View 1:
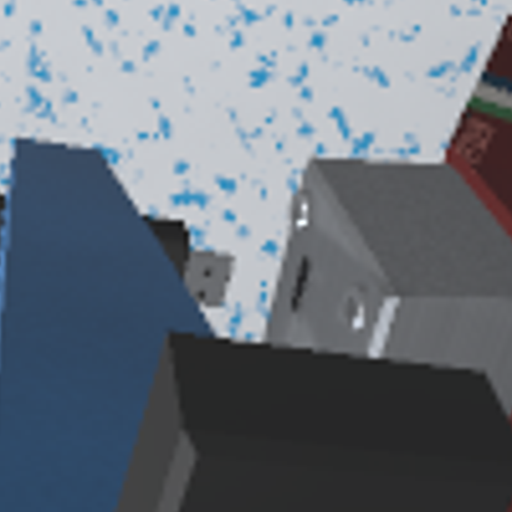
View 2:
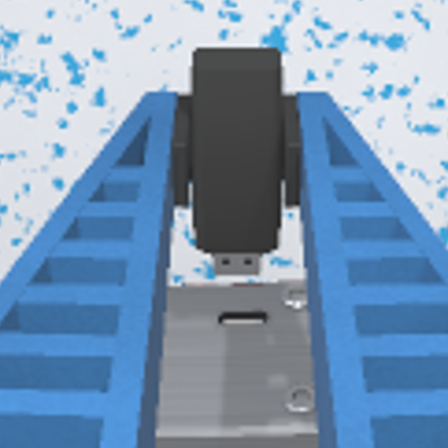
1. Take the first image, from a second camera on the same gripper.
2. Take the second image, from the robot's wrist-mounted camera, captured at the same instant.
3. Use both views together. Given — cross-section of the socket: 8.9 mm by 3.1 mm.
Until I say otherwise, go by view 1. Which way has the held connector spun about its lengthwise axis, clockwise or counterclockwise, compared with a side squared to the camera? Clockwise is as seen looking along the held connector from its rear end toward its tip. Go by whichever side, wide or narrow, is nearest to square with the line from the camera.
Clockwise

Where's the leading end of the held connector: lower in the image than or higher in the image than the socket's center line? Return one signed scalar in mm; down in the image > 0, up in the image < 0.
-0.2

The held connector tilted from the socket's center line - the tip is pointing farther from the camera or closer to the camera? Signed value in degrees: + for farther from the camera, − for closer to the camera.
-3

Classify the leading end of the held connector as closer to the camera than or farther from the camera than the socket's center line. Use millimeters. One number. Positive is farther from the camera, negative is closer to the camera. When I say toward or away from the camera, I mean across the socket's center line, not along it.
+0.9
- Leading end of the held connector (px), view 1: [226, 281]
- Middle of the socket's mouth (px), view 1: [300, 284]
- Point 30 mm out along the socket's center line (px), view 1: [89, 280]
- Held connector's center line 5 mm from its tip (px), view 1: [191, 276]
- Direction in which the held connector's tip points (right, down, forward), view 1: [0.99, 0.15, 0.08]
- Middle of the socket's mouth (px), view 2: [243, 318]
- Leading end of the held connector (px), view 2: [236, 272]
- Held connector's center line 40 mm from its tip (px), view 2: [236, 60]
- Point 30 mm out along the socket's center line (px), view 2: [229, 188]
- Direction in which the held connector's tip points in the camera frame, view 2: [0.00, 0.87, 0.50]
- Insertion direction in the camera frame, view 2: [0.07, 0.81, 0.59]
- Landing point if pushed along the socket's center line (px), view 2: [241, 314]
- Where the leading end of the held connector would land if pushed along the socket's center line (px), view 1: [298, 283]
